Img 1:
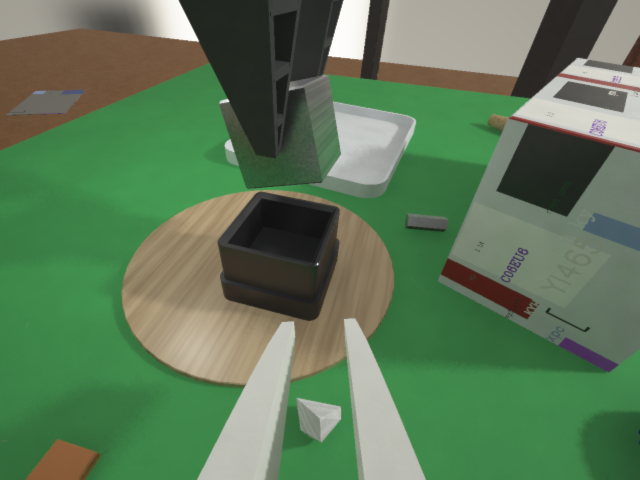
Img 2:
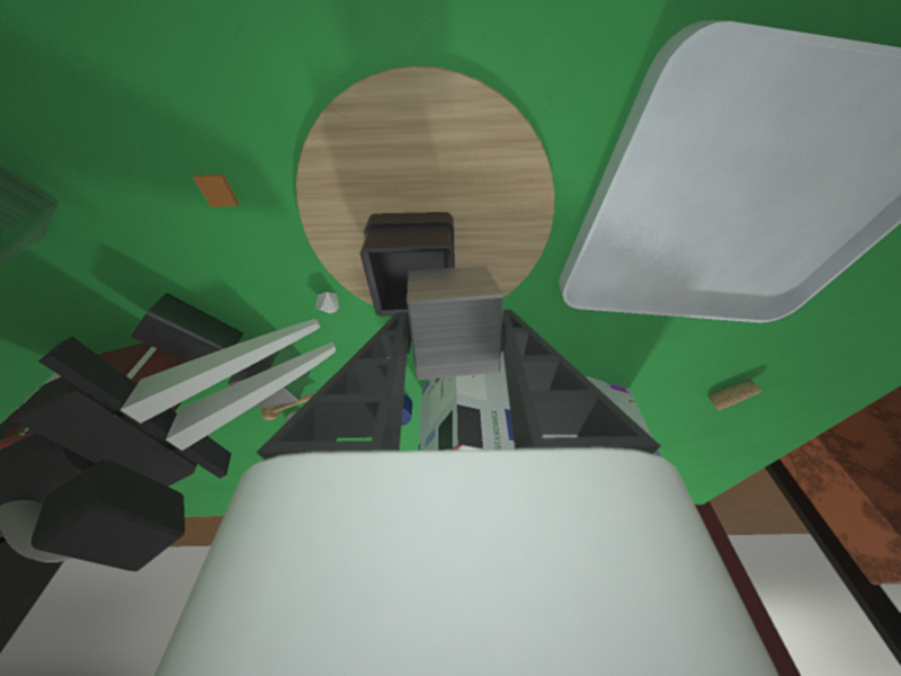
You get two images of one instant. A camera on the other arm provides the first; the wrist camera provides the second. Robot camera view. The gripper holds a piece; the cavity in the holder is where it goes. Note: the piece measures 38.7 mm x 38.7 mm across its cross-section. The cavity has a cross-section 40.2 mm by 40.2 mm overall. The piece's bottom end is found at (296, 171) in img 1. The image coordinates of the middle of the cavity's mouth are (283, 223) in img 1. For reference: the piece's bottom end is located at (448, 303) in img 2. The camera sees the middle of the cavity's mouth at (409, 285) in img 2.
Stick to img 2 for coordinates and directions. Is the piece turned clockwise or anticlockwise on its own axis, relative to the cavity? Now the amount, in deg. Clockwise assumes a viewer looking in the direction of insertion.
0 degrees

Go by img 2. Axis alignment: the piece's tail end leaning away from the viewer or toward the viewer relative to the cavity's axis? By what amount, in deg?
17 degrees toward

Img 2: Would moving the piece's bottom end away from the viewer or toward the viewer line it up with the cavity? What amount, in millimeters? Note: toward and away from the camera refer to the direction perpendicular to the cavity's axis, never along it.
3.4 mm away

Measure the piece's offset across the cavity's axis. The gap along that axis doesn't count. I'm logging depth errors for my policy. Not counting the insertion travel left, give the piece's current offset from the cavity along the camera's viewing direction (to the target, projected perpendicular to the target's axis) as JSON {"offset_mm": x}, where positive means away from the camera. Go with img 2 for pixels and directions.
{"offset_mm": -3.4}

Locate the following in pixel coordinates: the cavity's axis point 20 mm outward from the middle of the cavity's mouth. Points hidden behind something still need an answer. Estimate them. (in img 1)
(282, 188)

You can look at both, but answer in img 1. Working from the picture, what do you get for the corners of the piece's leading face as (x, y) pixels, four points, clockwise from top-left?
(248, 188), (277, 163), (339, 156), (321, 182)

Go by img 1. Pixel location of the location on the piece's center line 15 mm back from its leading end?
(289, 142)

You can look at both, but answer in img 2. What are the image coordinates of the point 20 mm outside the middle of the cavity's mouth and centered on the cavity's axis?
(406, 308)

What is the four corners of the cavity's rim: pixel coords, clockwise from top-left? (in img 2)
(367, 255), (443, 253), (446, 311), (381, 312)

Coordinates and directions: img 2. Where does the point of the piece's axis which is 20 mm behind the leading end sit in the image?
(452, 320)

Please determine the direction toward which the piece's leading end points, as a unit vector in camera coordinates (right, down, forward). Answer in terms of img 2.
[-0.10, -0.50, 0.86]

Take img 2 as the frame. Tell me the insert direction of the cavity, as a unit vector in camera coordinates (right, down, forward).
[-0.01, -0.72, 0.69]

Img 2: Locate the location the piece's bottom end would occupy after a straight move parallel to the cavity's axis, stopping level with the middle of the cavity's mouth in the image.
(448, 283)

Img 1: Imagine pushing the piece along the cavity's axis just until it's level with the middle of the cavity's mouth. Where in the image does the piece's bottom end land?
(296, 199)
